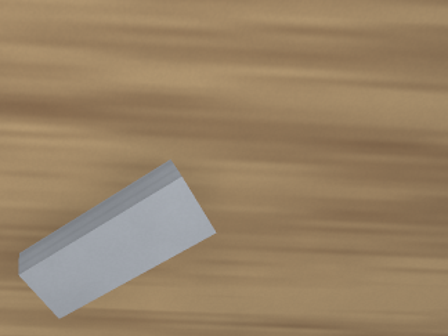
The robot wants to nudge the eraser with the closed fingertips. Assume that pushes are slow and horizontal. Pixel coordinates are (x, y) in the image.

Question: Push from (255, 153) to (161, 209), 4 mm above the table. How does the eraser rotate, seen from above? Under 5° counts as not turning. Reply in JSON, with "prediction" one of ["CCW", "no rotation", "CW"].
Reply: {"prediction": "no rotation"}
